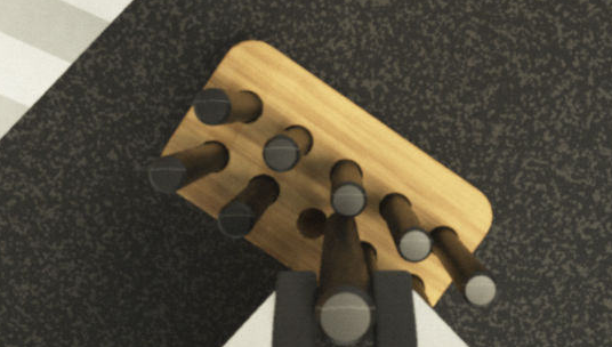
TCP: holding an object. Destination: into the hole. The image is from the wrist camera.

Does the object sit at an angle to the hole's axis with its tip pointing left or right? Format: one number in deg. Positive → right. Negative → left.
0
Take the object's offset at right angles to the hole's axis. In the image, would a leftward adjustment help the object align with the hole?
Yes
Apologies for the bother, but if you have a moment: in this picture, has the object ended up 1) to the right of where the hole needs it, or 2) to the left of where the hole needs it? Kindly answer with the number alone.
1
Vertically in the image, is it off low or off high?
High
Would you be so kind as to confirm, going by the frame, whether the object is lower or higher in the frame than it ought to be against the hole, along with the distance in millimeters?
Higher, 5 mm
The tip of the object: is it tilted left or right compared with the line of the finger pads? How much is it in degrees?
Left, 1 degree
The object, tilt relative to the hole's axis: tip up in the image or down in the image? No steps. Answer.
Down
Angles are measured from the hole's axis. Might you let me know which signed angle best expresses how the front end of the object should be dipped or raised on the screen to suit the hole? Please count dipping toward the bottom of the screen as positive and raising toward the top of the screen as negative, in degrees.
-2°
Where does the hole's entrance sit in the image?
[312, 223]
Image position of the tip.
[340, 226]
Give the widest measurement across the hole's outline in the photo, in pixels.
32 px
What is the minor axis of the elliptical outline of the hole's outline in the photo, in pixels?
31 px
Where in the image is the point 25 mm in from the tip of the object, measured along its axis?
[341, 243]
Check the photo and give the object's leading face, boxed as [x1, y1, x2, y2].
[328, 213, 353, 238]
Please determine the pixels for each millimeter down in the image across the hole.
2.9
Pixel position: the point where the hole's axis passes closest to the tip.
[308, 242]
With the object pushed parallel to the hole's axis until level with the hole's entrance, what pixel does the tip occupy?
[340, 209]
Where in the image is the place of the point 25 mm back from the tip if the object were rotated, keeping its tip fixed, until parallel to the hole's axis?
[340, 247]
